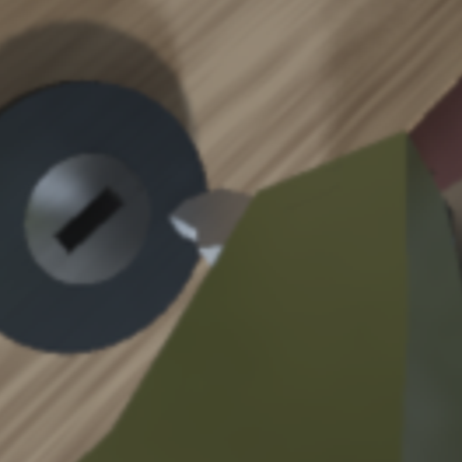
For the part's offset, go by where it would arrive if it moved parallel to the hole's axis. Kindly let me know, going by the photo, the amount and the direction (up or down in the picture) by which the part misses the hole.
Up, 3.0 mm

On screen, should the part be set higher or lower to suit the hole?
lower

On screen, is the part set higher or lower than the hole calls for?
higher

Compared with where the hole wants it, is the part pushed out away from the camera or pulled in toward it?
Pushed out

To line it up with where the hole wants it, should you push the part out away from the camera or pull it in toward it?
Pull in

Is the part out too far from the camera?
Yes
